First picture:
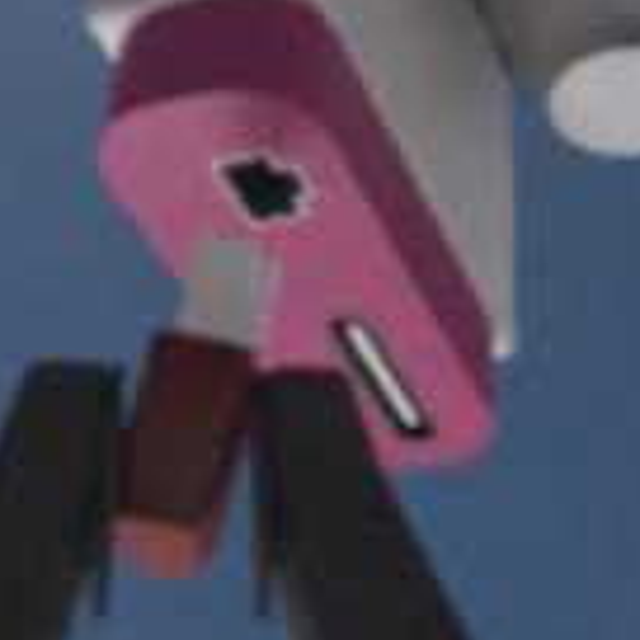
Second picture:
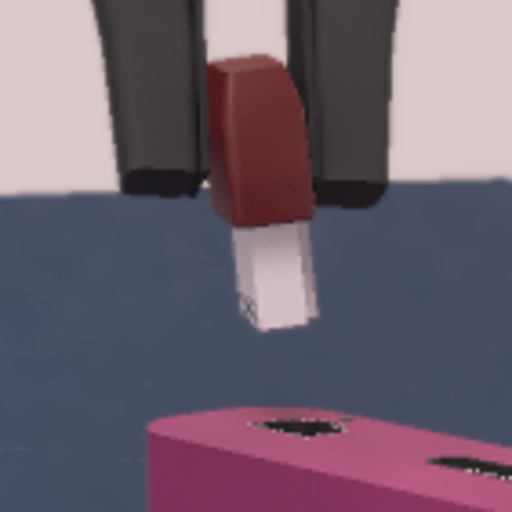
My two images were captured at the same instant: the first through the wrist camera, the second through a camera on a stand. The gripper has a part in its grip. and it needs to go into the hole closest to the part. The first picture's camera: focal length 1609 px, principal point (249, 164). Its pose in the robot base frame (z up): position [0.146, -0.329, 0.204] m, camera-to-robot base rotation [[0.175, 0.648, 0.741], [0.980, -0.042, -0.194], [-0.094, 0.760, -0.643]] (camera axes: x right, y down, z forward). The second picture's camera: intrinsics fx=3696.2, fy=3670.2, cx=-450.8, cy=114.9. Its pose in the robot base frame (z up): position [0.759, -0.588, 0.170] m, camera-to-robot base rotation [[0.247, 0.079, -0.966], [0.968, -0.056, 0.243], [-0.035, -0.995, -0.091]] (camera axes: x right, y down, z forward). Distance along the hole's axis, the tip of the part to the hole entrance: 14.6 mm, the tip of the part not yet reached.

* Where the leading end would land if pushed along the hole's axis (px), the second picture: (276, 423)
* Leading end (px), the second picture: (274, 320)
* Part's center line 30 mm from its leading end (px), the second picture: (251, 109)
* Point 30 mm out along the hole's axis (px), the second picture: (295, 213)
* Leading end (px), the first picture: (230, 263)
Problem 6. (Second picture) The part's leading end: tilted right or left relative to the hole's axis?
Right
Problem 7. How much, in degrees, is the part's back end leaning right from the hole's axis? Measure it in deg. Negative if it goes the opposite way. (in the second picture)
-5
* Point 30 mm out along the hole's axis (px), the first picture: (235, 394)
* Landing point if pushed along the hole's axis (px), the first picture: (242, 167)
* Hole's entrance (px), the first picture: (259, 189)
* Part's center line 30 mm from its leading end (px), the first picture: (173, 494)
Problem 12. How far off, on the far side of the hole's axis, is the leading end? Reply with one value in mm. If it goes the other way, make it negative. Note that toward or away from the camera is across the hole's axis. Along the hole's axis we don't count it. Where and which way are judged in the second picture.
3.2
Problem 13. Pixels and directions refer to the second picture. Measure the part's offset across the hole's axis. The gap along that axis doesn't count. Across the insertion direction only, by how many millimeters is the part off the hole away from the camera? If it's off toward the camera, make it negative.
+3.2 mm
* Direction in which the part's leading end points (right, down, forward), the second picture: [0.13, 0.98, 0.14]
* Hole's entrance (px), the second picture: (298, 428)
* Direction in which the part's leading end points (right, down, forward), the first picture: [0.20, -0.78, 0.60]
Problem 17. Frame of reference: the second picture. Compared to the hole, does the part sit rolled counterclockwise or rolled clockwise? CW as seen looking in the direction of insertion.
Clockwise
